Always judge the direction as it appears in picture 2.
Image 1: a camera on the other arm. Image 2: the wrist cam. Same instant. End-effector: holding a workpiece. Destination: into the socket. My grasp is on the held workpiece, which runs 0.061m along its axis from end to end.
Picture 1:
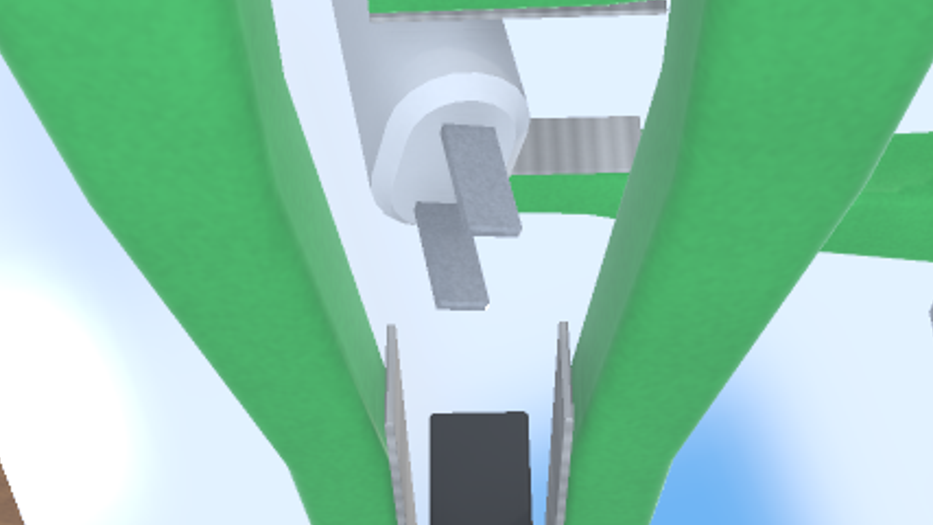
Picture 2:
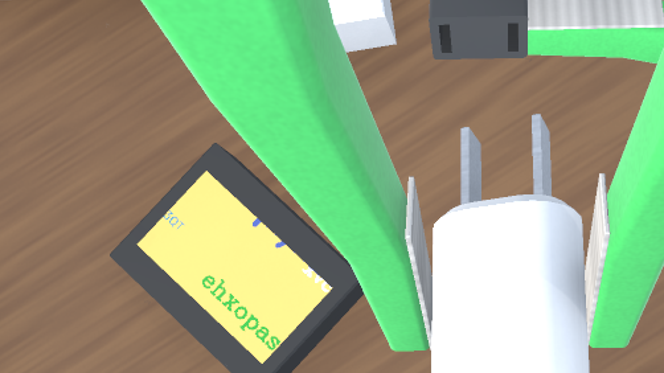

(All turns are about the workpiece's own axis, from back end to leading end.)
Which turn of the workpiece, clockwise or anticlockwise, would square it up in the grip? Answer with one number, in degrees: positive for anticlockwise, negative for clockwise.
-17.0
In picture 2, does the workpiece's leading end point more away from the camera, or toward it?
Away
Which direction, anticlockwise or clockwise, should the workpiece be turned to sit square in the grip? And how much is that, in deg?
Clockwise, 17.0 degrees
